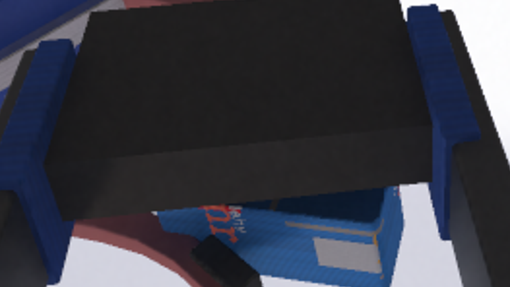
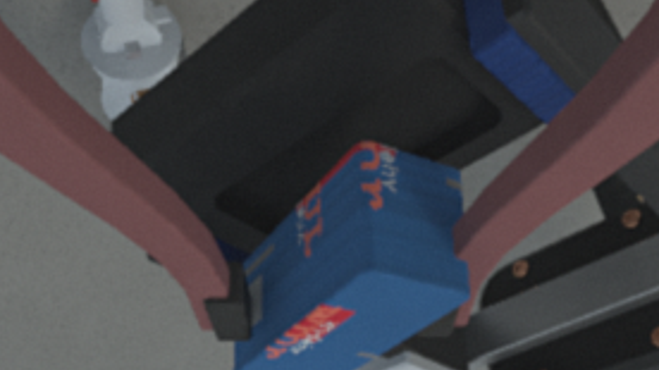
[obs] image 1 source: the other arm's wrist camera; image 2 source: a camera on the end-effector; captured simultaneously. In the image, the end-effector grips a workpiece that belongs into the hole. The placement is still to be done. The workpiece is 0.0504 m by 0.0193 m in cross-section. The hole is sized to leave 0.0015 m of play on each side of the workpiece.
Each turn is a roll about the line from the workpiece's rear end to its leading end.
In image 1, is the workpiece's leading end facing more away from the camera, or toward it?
Toward
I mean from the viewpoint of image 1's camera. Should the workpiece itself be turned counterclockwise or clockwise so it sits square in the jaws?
Clockwise
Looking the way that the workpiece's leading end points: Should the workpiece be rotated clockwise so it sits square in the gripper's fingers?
No
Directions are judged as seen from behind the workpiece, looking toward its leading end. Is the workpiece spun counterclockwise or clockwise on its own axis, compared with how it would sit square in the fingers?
Clockwise
